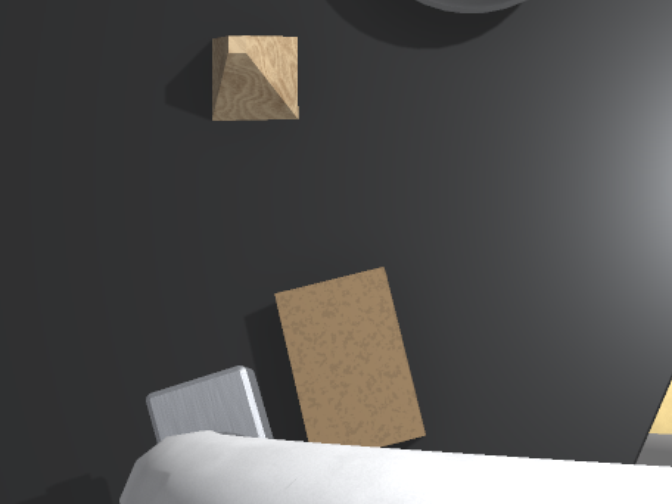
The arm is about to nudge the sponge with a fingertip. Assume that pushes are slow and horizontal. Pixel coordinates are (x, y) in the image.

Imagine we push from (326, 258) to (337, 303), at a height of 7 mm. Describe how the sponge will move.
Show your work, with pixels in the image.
In the image, it goes mostly down.
The center of mass is at (351, 365).
The push's line passes through the center of mass.
Pushing down, through the center of mass, slides it with almost no turn.
Answer: It slides along with almost no turn.
